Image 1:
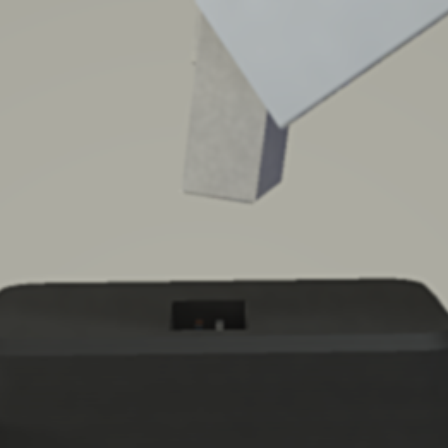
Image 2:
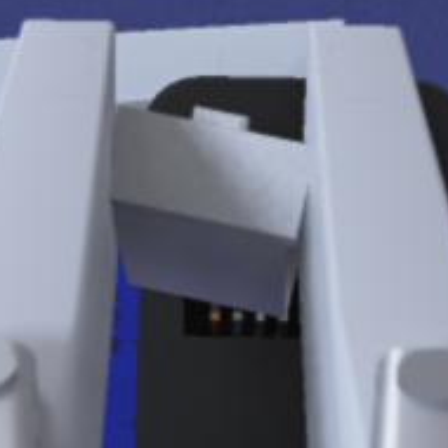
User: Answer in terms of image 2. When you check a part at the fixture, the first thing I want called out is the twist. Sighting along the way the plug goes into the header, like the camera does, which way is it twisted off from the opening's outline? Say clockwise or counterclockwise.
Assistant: clockwise
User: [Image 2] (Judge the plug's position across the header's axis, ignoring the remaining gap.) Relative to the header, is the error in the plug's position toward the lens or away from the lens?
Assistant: Toward the lens
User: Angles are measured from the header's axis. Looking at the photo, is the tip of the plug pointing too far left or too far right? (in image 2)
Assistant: It's pointing too far right.
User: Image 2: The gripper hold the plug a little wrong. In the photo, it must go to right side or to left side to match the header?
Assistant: Right side
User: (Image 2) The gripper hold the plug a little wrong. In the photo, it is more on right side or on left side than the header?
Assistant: Left side
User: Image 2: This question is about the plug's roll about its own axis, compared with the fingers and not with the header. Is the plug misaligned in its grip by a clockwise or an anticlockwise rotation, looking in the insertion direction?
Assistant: Clockwise
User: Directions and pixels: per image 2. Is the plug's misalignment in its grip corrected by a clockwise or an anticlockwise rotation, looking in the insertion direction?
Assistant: Anticlockwise
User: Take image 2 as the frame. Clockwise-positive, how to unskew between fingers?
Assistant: -12°
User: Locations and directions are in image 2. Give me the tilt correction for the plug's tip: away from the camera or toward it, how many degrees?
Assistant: Toward the camera, 8°
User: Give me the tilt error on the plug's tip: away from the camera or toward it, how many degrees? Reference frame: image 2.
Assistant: Away from the camera, 8°
